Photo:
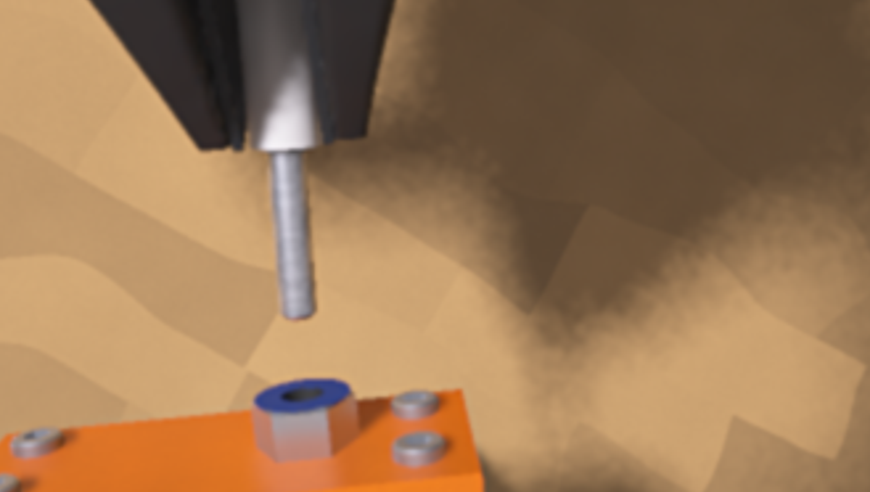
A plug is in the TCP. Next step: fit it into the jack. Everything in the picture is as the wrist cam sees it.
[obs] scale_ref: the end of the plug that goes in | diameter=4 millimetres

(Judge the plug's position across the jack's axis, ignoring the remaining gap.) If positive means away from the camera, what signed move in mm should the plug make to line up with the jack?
-5.6 mm
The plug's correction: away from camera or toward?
Toward the camera.
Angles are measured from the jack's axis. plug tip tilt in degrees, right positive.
-2
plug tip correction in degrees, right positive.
2
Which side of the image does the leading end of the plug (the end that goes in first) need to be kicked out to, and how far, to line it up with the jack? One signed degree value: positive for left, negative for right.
-2°
